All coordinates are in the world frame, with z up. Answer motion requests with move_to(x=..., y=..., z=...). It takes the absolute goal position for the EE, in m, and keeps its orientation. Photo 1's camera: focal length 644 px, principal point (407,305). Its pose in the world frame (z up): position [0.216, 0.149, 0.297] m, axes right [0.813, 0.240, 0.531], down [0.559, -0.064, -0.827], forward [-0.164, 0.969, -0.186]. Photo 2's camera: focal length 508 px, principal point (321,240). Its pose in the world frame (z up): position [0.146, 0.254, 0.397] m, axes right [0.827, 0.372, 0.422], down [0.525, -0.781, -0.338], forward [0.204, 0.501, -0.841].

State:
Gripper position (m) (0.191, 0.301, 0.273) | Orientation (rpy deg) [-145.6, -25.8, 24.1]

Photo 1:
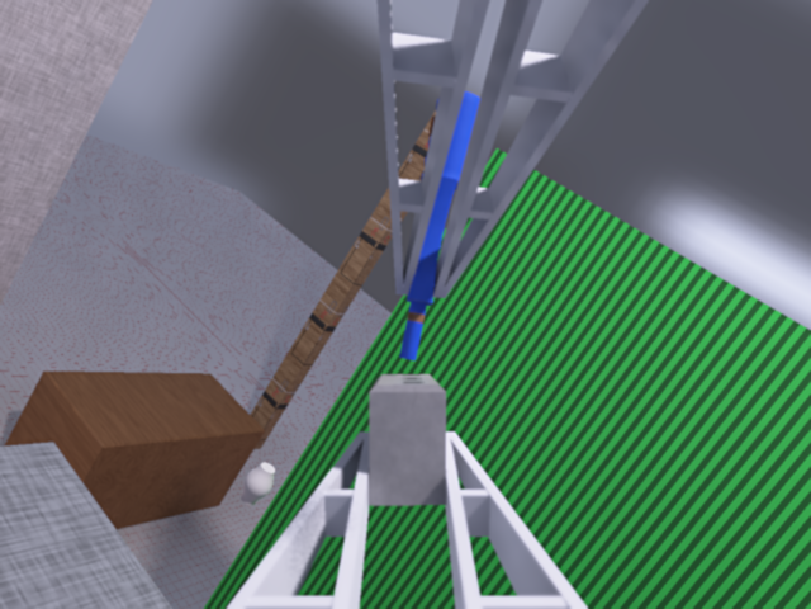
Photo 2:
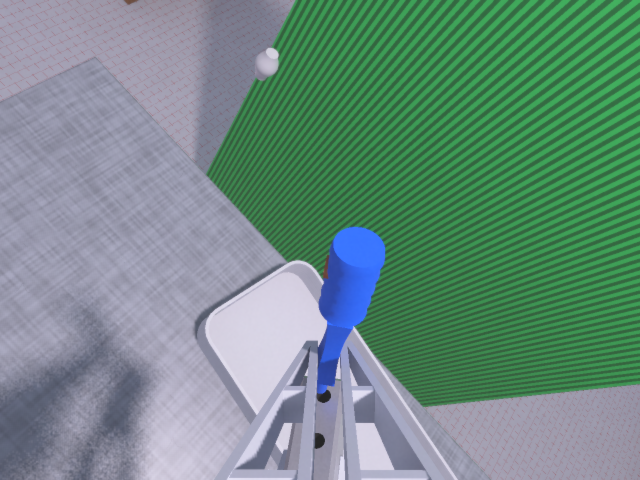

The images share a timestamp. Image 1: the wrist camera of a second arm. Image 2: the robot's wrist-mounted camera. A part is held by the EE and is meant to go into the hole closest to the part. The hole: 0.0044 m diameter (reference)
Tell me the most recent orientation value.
[-145.6, -25.8, 24.1]
